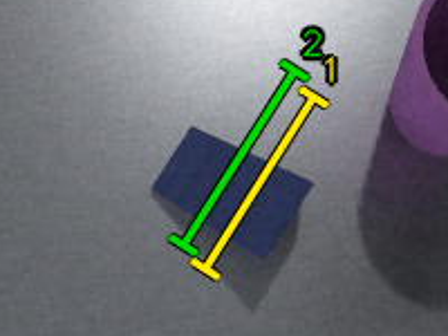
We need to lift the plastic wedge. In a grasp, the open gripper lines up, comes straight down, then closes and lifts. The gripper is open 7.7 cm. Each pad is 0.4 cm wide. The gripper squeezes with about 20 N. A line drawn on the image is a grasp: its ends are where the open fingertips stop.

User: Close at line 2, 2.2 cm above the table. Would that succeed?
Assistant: No.
